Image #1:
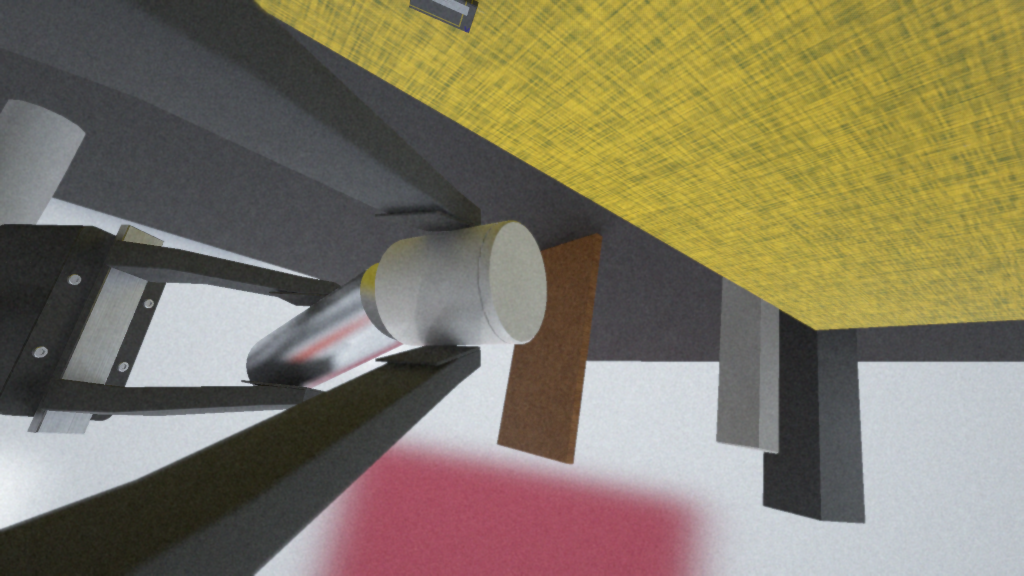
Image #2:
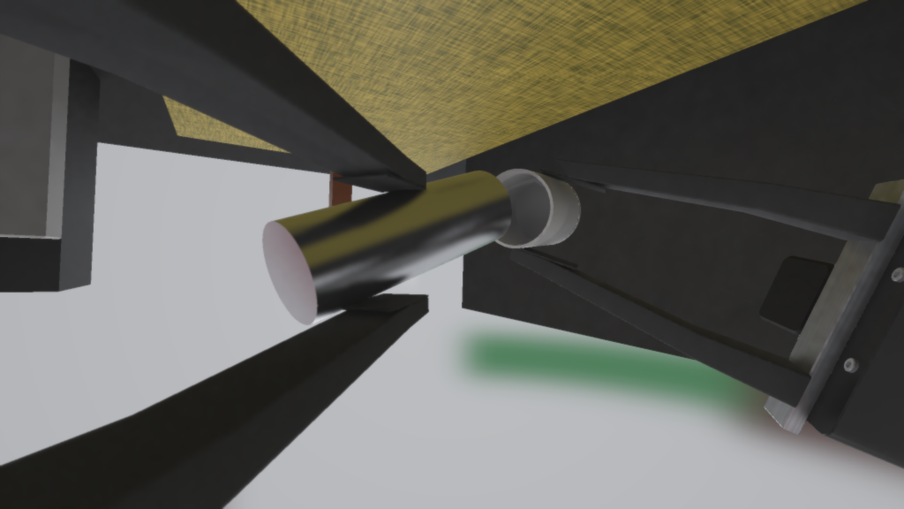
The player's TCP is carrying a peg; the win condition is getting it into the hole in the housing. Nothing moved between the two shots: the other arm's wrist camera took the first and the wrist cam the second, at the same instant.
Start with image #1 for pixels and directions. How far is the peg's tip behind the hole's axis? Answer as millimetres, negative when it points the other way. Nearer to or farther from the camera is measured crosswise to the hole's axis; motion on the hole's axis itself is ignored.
7.7

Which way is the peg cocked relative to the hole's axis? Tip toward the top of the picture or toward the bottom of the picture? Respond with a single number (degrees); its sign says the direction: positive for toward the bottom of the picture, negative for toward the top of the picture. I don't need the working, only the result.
-17

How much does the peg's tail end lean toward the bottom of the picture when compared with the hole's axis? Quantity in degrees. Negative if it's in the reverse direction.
17

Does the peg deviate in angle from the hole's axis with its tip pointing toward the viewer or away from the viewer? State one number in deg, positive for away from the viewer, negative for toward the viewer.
-5

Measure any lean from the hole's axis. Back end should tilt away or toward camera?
toward
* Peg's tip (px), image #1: (397, 300)
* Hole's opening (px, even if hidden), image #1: (415, 292)
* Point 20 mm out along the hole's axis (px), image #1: (372, 296)
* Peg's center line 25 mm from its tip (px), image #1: (358, 322)
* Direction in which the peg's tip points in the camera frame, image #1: [0.76, -0.37, -0.53]
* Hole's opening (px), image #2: (514, 208)
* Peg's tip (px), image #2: (482, 207)
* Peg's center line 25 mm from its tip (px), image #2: (441, 221)
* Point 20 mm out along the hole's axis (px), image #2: (493, 207)
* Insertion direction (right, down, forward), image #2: [0.57, -0.06, 0.82]
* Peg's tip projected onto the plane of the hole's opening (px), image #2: (499, 208)
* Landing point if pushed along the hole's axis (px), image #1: (430, 297)

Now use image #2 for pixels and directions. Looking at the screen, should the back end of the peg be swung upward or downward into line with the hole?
upward
